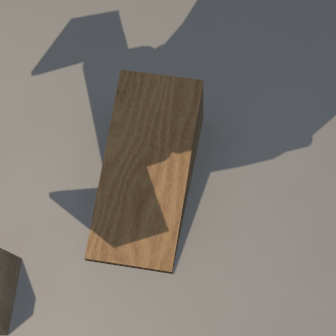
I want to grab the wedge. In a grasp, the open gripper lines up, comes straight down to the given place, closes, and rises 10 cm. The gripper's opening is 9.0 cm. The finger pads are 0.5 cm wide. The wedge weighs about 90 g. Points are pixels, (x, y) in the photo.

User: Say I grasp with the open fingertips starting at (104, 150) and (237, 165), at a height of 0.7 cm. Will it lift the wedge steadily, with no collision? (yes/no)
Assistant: yes
